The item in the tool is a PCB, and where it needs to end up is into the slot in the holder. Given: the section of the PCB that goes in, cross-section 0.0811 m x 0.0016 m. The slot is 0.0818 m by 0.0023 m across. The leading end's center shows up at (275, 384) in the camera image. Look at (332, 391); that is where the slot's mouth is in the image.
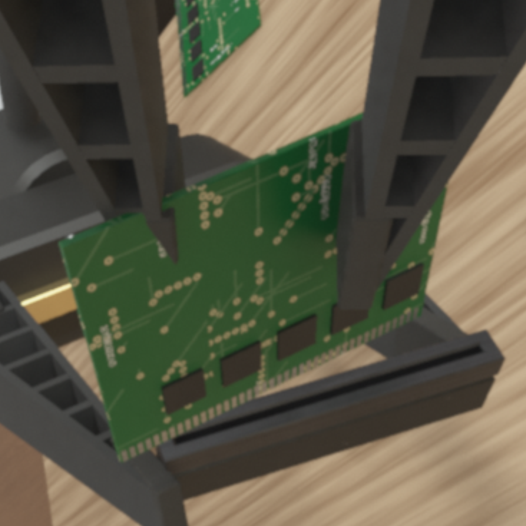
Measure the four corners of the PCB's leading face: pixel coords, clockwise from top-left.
(125, 454), (410, 315), (414, 319), (129, 459)

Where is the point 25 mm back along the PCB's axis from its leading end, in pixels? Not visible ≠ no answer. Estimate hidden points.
(275, 307)

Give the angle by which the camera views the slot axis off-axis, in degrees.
36

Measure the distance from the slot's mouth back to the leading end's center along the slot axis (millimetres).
10.3

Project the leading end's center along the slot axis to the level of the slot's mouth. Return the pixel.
(273, 410)

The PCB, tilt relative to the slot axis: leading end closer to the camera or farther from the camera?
closer

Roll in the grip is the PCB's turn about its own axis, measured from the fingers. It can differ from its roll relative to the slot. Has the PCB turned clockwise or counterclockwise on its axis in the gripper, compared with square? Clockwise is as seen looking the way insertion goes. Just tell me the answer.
counterclockwise

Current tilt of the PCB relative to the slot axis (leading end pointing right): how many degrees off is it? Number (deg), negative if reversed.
4

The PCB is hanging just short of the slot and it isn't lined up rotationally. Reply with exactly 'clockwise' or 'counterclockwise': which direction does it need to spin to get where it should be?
clockwise

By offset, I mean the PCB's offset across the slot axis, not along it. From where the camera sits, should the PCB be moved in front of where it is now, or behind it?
behind

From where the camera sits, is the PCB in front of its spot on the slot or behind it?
in front

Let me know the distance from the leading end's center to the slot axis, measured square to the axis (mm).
15.7
